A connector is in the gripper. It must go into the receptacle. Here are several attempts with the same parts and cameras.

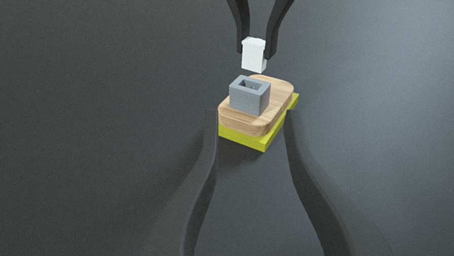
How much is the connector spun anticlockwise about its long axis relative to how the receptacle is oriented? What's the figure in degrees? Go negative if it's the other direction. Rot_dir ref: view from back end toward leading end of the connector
0
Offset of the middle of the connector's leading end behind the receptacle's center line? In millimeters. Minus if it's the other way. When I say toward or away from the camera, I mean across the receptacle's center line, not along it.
4.7
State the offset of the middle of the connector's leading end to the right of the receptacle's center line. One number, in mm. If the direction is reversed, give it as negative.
1.9
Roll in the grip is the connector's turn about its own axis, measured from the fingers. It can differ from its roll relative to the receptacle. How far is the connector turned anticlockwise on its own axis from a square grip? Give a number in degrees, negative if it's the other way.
0
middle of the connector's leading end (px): (253, 68)
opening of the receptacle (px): (250, 84)
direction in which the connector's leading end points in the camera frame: [-0.02, 0.76, 0.65]

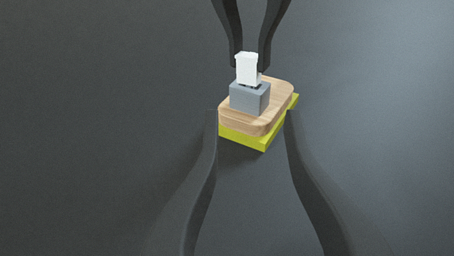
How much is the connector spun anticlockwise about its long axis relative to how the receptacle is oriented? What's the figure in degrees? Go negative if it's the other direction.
0
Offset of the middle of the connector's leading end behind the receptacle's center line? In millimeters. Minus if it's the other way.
-5.0
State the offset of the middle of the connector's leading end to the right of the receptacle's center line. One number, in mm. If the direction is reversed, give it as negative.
-1.0
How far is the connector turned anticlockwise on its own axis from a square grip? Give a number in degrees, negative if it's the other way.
0
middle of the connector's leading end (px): (248, 82)
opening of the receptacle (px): (250, 84)
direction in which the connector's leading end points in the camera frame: [0.04, 0.82, 0.58]

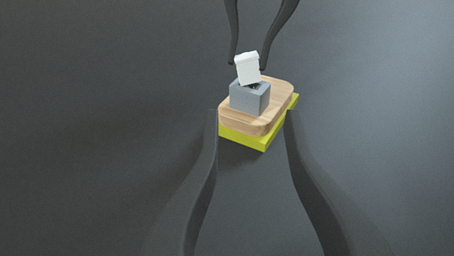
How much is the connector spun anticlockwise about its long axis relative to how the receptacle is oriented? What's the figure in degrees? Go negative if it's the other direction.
37
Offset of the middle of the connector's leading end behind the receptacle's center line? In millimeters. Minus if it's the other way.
1.8
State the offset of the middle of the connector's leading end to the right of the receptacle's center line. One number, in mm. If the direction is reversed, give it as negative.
-0.2
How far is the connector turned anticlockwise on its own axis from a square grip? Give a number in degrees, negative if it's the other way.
15
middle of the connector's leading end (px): (250, 81)
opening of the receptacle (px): (250, 84)
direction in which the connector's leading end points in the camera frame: [0.20, 0.77, 0.60]

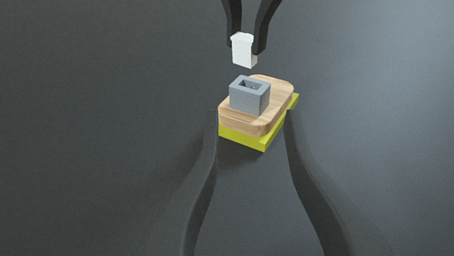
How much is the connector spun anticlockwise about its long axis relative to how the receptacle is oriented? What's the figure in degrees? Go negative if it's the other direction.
-6
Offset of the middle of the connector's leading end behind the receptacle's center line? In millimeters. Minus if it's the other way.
6.6
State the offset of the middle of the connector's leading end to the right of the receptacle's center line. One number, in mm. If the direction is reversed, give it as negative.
-4.3
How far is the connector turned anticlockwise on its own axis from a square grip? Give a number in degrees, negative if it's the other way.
0
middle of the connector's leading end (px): (244, 63)
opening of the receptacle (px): (250, 84)
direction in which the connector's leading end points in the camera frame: [0.06, 0.71, 0.71]

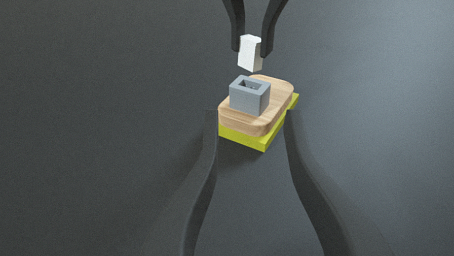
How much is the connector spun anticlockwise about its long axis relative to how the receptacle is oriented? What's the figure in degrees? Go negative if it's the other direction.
-21
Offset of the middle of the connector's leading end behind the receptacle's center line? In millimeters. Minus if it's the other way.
-1.8
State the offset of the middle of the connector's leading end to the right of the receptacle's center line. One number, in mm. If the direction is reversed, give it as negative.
-1.0
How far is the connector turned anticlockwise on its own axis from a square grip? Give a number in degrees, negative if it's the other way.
-21
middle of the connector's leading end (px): (249, 67)
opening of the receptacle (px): (250, 84)
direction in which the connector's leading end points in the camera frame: [-0.05, 0.83, 0.56]

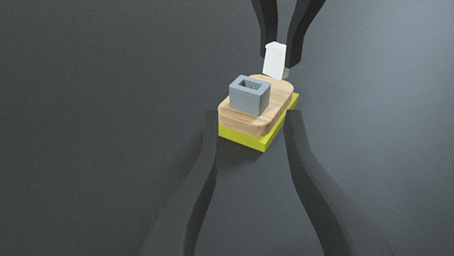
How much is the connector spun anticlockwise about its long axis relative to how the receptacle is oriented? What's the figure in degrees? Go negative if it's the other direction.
-13
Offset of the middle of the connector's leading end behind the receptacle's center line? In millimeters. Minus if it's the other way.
-5.3
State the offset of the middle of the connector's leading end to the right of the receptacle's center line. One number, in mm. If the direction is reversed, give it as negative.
16.9
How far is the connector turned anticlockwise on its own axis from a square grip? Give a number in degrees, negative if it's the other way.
6
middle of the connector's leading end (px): (275, 75)
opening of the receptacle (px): (250, 84)
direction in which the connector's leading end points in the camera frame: [-0.07, 0.78, 0.62]

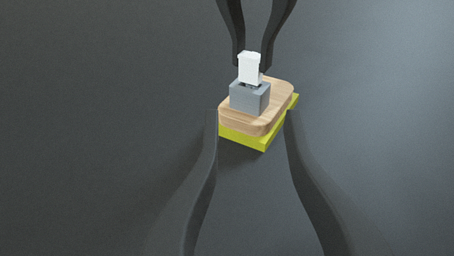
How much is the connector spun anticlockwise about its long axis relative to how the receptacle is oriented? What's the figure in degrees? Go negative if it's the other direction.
0
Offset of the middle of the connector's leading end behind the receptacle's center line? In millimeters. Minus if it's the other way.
0.0
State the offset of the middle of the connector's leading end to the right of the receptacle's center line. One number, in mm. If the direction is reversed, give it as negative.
0.0
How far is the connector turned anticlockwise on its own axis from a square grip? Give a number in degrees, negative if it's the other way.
0
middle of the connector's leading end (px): (250, 81)
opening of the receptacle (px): (250, 84)
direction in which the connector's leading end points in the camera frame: [0.01, 0.77, 0.64]

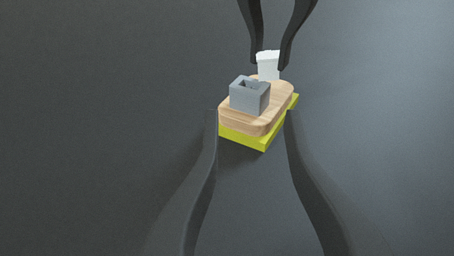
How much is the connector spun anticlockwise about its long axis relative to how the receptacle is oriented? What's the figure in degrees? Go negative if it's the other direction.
27
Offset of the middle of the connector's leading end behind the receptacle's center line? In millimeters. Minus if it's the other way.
9.1
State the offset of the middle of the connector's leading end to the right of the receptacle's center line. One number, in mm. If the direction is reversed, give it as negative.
13.0
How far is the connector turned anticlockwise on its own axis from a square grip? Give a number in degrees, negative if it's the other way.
27
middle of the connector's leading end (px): (268, 77)
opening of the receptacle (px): (250, 84)
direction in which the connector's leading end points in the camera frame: [0.12, 0.64, 0.76]
